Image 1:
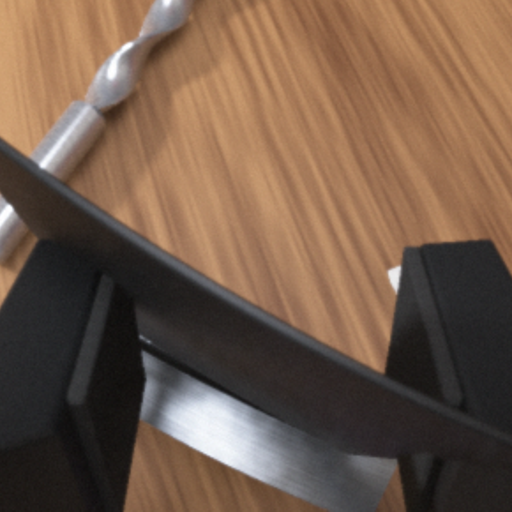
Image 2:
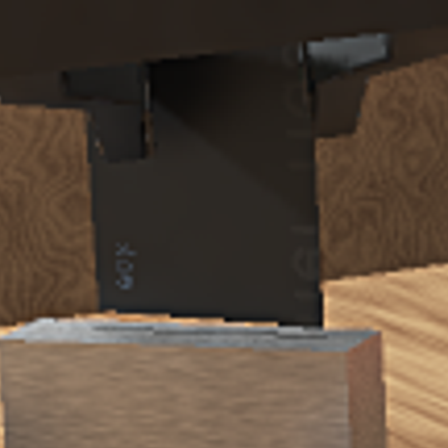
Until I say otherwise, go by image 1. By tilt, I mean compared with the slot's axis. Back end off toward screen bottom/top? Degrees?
Toward screen bottom, 2.8°

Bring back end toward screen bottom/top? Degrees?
Toward screen top, 2.8°

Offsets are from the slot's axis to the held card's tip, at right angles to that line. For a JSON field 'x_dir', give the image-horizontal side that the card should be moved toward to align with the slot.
left

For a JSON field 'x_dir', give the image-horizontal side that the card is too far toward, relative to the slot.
right

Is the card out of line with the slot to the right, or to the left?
right

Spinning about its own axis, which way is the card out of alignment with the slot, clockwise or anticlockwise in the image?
It's out clockwise.

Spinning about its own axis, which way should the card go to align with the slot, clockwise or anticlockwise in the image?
It should go anticlockwise.

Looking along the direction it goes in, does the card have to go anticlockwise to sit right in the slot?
Yes

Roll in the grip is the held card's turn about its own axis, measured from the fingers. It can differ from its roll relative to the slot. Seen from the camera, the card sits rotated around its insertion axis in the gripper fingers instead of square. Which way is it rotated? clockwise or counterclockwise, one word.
clockwise

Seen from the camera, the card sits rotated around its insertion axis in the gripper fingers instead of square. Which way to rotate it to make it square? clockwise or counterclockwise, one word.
counterclockwise

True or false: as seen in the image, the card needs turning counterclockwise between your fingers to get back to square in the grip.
True
